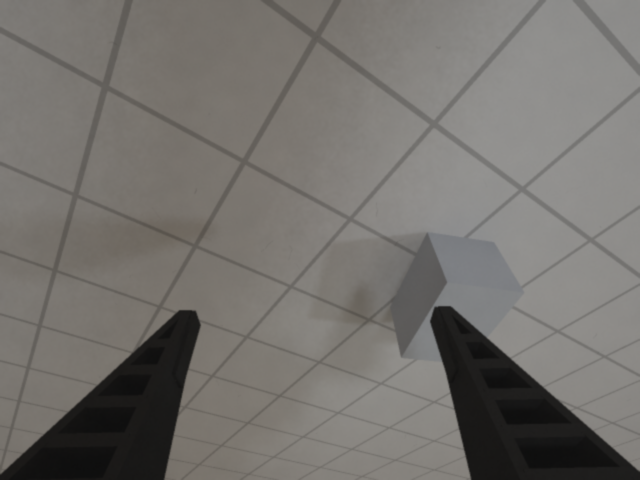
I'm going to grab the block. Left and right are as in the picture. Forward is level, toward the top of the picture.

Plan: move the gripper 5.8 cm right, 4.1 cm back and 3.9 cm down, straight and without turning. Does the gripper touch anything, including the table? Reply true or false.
true

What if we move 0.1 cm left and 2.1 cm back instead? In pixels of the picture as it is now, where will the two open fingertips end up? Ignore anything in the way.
(208, 352) and (418, 349)

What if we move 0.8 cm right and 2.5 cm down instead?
(235, 266) and (436, 263)
